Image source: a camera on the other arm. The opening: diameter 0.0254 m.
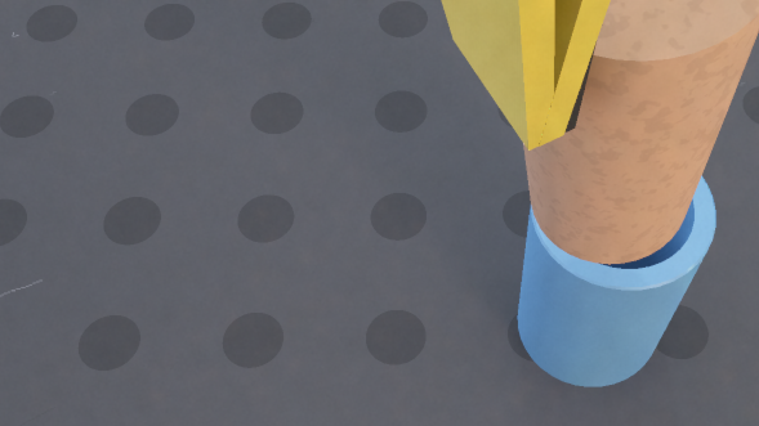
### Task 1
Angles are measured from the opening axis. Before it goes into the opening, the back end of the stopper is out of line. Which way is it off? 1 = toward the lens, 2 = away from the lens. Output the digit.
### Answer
1
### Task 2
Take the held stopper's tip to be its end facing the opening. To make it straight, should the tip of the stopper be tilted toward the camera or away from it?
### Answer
The tip should be tilted 4.8° toward the camera.
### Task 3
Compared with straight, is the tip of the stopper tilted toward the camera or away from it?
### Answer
The tip is tilted 4.8° away from the camera.
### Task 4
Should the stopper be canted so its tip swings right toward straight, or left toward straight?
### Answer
Left
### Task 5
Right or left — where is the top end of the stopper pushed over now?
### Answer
It is pushed over to the left.
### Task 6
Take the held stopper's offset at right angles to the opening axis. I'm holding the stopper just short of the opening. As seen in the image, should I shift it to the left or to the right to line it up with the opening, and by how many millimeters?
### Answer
To the right, 3 mm
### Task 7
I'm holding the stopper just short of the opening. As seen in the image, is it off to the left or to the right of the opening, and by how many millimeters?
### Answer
To the left, 3 mm
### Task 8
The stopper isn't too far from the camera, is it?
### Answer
No, it isn't.
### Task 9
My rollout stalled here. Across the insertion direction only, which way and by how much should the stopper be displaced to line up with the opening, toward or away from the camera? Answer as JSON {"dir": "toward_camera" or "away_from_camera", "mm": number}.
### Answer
{"dir": "away_from_camera", "mm": 13}
